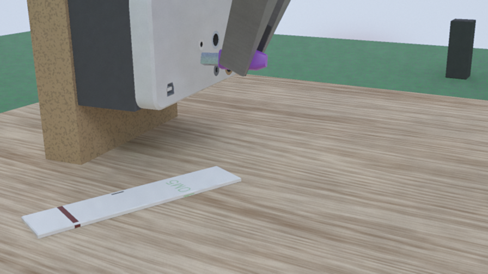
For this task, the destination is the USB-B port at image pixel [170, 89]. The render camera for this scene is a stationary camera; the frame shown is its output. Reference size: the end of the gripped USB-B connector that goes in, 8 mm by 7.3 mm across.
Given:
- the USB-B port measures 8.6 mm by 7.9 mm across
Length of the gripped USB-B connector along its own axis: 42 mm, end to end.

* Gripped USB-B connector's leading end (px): (202, 58)
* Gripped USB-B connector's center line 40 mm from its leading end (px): (263, 60)
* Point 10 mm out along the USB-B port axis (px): (183, 90)
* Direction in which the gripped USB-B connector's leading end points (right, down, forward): [-0.97, -0.06, 0.23]
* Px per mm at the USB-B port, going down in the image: 1.5
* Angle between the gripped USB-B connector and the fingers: 66°
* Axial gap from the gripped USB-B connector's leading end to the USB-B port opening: 28 mm
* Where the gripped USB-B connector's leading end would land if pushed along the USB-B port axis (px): (164, 56)
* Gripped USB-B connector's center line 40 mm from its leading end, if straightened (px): (260, 62)

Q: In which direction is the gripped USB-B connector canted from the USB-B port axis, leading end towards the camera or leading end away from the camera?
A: Towards

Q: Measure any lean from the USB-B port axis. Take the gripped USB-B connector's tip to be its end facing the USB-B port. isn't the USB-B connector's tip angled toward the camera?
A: yes

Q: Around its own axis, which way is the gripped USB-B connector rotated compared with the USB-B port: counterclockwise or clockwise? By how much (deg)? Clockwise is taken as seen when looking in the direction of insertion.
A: Unclear from this view: somewhere between 33° clockwise and 4° counterclockwise. A closer look or another angle would help.

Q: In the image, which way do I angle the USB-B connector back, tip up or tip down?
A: Tip up

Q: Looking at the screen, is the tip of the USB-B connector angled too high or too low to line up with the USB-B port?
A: Too low

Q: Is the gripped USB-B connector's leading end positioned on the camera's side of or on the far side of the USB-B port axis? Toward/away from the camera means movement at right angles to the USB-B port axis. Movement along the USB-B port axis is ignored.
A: Camera's side

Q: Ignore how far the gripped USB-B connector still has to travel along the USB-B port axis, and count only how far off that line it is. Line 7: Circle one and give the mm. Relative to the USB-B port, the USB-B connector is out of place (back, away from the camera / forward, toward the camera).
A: Forward, toward the camera, 10 mm

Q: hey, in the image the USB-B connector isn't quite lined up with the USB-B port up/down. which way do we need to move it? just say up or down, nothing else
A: down

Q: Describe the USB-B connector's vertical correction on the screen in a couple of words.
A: Move it down
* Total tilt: 11°
